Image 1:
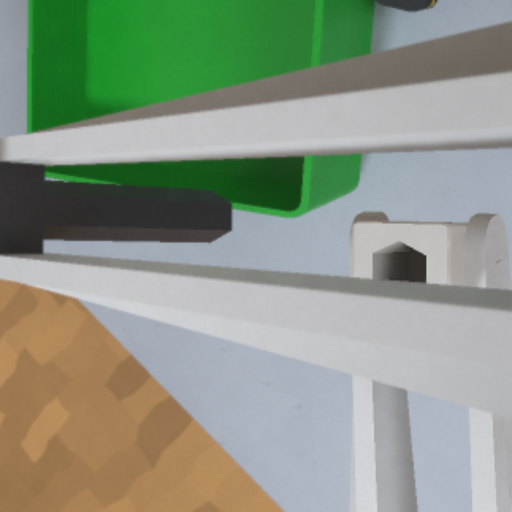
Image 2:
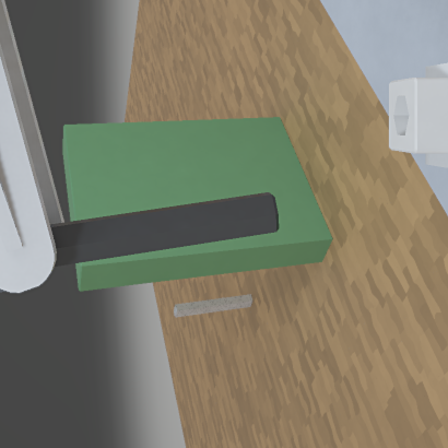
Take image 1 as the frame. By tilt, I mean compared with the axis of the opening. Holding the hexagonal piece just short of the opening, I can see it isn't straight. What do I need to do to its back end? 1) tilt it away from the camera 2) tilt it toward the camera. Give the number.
2

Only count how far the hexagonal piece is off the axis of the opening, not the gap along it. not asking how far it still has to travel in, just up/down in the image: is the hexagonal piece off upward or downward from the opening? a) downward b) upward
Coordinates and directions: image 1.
b

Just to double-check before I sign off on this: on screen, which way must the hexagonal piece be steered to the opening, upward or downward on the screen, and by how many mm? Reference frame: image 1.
Downward, 9.4 mm

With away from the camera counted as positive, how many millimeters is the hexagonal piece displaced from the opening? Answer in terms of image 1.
19.9 mm
